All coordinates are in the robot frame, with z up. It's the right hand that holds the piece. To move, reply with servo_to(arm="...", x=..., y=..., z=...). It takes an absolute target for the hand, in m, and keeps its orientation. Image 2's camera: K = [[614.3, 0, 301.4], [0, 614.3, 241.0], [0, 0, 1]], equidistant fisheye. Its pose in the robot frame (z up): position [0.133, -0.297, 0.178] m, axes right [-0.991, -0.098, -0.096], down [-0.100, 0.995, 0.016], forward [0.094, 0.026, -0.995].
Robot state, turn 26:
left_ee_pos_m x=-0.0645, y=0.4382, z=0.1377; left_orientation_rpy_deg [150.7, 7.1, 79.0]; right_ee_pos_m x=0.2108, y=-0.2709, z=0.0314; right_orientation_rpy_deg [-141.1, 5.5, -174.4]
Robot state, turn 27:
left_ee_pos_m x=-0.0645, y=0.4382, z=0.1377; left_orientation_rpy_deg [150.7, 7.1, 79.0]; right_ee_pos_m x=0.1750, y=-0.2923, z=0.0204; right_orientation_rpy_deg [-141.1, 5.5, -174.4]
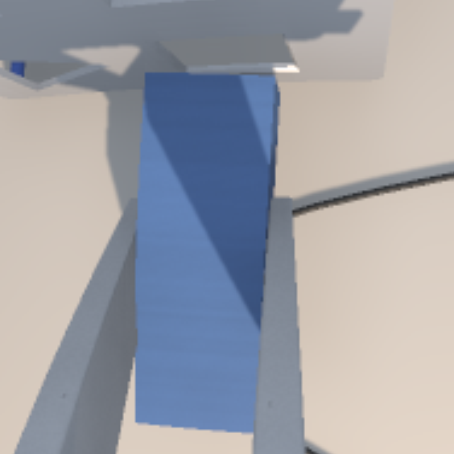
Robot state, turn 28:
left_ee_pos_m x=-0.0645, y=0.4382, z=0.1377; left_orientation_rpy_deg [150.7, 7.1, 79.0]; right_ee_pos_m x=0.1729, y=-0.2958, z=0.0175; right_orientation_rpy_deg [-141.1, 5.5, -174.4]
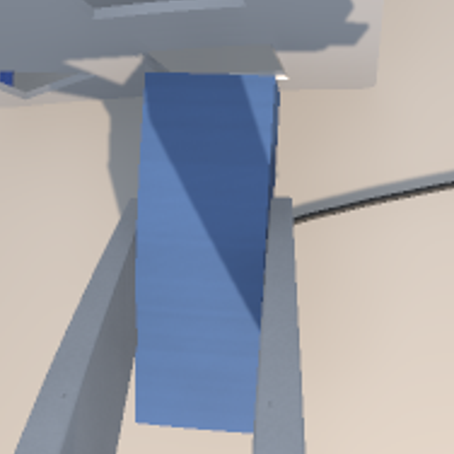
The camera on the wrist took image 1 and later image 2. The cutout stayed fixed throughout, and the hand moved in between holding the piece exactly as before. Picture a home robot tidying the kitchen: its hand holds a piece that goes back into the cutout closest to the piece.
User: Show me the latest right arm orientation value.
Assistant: [-141.1, 5.5, -174.4]

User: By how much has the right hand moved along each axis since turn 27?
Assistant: x=-0.0021, y=-0.0035, z=-0.0029

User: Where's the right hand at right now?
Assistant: x=0.1729, y=-0.2958, z=0.0175
